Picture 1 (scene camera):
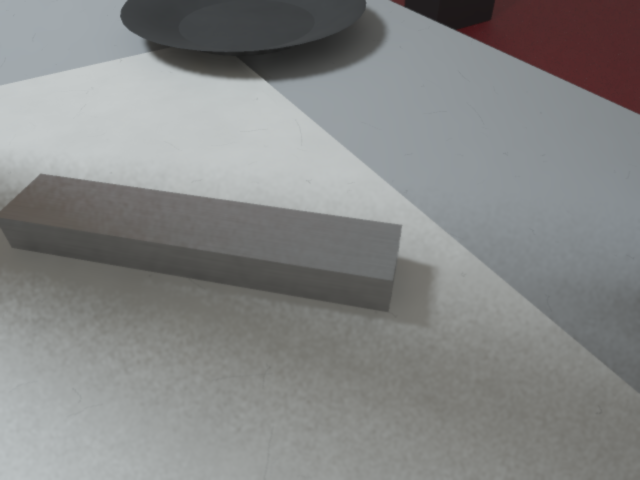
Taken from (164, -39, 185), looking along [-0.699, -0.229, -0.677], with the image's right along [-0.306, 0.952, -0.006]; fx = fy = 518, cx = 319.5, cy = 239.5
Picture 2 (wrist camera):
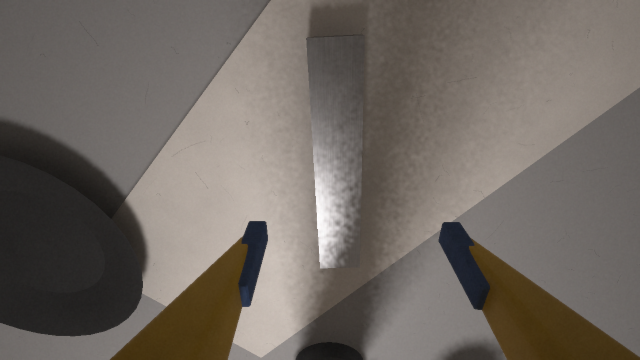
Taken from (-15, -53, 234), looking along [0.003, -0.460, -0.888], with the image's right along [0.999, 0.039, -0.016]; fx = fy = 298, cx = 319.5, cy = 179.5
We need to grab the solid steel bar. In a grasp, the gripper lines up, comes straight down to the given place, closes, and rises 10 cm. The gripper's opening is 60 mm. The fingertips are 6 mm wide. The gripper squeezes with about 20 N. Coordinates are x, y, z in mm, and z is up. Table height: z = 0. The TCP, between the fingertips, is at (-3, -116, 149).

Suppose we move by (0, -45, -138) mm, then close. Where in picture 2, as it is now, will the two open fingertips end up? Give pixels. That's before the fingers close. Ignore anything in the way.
(298, 173) and (370, 173)

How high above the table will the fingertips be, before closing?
12 mm

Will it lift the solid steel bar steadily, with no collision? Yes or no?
Yes

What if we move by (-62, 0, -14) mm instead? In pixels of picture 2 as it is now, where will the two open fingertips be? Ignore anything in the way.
(116, 202) and (269, 202)

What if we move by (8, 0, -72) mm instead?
(303, 153) and (409, 153)

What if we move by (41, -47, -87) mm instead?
(352, 210) and (441, 211)

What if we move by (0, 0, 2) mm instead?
(266, 234) and (441, 235)

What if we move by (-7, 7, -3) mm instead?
(247, 207) and (421, 208)

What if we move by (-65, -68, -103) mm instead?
(210, 216) and (288, 217)

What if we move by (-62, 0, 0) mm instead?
(89, 223) and (260, 224)
